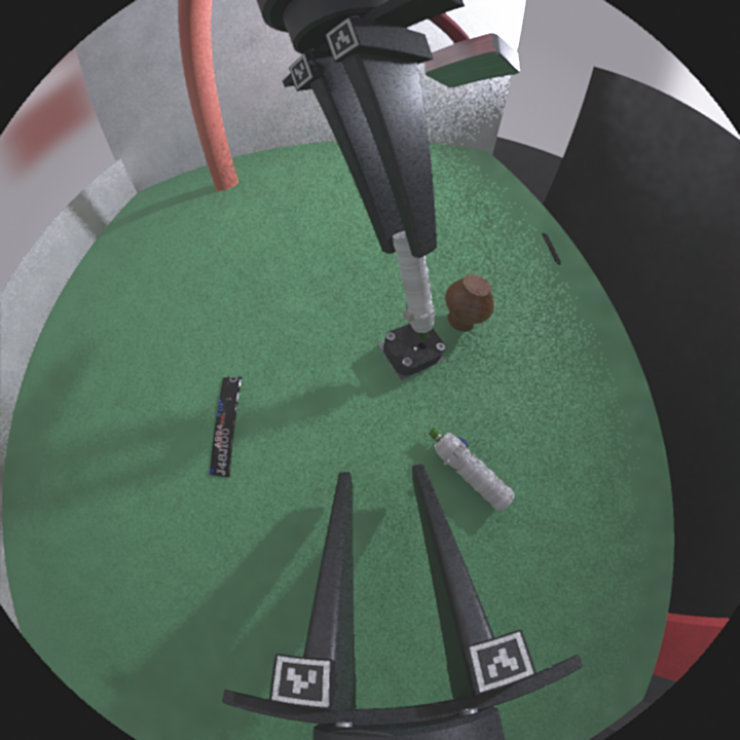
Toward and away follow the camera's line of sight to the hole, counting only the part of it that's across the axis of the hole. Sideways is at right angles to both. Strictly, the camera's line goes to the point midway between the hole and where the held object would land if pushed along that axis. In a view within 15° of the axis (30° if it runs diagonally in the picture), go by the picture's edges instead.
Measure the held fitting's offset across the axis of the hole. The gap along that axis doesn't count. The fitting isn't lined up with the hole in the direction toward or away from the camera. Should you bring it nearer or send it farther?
Farther
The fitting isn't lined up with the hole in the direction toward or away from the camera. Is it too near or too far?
Too near
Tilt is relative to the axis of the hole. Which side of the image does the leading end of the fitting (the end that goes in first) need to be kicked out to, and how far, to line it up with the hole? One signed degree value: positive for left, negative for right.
25°
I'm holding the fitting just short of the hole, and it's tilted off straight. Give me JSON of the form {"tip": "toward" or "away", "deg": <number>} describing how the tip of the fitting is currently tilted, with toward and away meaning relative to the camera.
{"tip": "toward", "deg": 9}
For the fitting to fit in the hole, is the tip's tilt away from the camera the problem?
No
